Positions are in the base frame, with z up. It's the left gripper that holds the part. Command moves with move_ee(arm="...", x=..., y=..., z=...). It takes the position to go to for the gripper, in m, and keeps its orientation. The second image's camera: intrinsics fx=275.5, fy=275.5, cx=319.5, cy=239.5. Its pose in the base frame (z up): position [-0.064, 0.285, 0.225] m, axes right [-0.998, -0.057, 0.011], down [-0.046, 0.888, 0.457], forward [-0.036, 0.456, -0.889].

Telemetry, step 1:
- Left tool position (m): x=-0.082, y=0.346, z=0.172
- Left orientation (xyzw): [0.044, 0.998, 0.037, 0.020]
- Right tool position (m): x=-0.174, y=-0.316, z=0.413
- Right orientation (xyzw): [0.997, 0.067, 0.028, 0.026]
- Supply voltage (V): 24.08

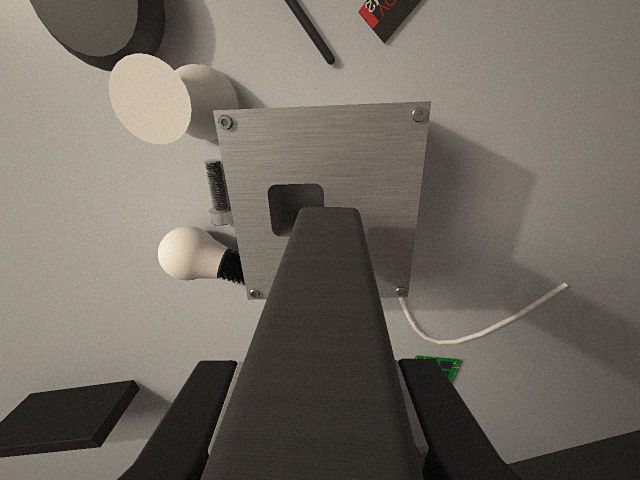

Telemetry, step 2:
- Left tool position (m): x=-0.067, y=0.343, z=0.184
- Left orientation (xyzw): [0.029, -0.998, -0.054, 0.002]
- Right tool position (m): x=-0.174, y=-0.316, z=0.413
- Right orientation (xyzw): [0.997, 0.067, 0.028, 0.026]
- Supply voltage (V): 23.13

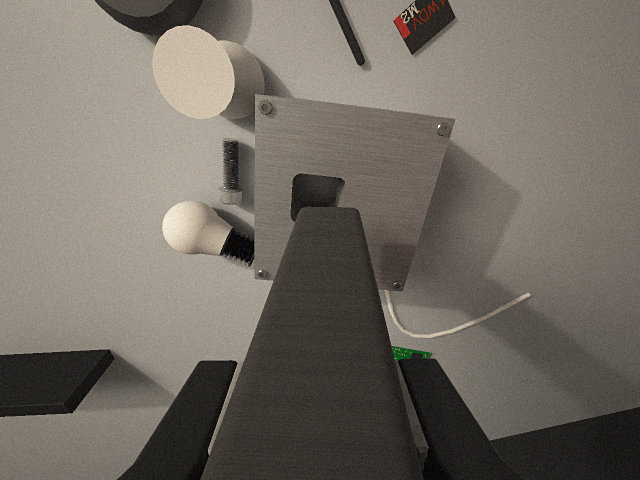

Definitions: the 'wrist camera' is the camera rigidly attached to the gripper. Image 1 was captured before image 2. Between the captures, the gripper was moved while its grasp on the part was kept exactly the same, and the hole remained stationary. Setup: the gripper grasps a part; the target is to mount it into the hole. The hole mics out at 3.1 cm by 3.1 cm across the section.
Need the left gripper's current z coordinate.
0.184
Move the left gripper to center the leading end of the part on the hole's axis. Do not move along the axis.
move_ee(arm="left", x=-0.061, y=0.338, z=0.184)
